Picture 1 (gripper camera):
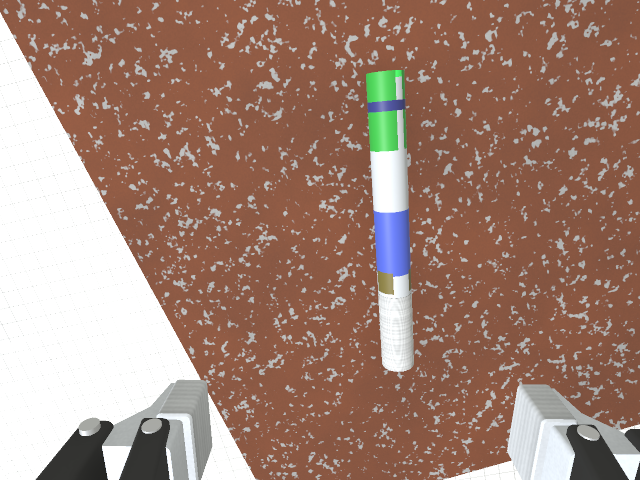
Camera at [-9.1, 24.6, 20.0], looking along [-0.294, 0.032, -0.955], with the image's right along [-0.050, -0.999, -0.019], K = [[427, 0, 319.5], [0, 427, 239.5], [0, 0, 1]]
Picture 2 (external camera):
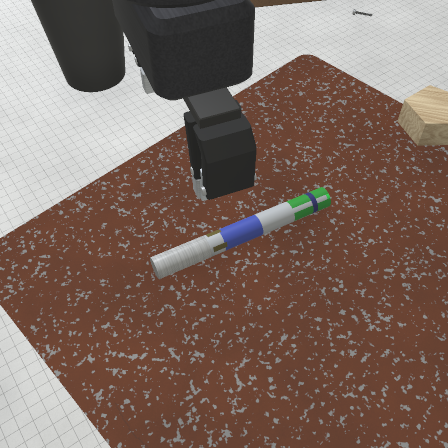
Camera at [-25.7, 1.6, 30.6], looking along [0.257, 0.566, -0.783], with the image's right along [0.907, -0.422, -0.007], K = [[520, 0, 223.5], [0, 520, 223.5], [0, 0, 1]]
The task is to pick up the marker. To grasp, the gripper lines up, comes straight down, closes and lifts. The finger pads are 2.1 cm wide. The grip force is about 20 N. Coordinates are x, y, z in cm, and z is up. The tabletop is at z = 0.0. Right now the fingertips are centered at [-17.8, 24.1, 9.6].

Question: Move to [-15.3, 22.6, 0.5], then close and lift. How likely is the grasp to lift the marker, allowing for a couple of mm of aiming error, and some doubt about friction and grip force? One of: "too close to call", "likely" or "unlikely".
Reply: likely

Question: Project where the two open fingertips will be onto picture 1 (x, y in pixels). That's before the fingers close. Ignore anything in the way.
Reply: [284, 240] and [468, 241]

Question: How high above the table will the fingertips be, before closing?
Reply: 0.5 cm
